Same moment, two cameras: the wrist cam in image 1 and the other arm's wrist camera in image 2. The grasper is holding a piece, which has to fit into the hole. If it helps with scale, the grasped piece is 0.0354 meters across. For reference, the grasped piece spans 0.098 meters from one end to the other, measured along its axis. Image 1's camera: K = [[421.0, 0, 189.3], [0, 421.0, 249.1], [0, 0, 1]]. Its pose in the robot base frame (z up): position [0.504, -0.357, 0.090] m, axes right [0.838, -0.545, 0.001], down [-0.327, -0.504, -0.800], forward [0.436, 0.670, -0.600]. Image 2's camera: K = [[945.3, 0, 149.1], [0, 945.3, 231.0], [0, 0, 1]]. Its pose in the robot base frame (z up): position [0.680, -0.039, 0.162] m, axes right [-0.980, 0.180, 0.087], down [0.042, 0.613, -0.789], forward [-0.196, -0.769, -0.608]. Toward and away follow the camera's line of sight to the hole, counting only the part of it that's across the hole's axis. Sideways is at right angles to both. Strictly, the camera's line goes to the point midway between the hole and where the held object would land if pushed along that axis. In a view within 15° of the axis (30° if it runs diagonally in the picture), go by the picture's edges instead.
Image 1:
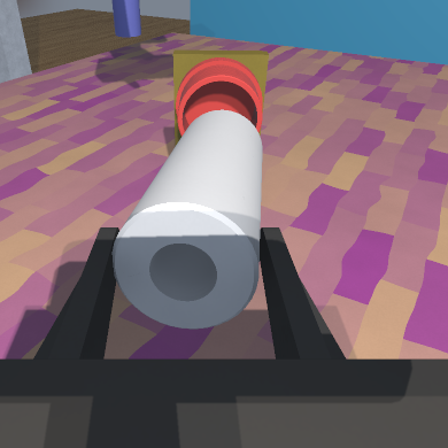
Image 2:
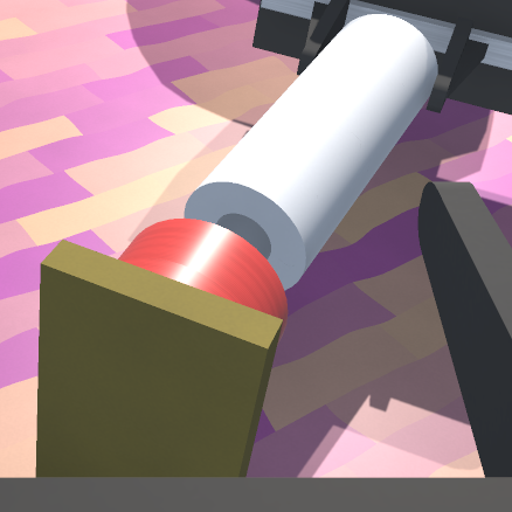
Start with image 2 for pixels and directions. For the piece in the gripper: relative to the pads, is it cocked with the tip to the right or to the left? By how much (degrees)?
Left, 9°

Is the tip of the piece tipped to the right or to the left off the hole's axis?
Left

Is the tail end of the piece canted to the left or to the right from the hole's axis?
Right

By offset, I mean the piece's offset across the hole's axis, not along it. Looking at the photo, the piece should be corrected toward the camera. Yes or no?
Yes

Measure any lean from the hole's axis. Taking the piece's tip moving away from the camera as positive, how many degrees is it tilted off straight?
9°

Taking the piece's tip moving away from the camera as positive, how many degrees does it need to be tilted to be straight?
-9°
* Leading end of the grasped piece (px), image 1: (221, 151)
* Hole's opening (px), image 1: (219, 119)
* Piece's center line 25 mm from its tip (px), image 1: (215, 171)
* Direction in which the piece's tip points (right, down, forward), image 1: [0.16, -0.49, 0.86]
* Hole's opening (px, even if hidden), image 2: (203, 293)
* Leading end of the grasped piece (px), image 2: (243, 239)
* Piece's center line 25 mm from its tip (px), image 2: (285, 186)
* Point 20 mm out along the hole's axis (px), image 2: (233, 246)
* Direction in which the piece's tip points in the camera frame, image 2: [-0.53, 0.57, -0.62]
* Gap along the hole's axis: 29 mm
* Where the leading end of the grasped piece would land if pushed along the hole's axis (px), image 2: (200, 304)
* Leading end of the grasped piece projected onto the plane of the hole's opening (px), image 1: (219, 127)

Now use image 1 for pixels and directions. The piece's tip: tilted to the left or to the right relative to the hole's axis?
Right

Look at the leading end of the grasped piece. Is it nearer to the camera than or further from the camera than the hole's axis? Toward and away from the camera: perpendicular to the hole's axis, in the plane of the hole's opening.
Further

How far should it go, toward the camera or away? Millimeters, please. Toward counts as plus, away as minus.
+4 mm
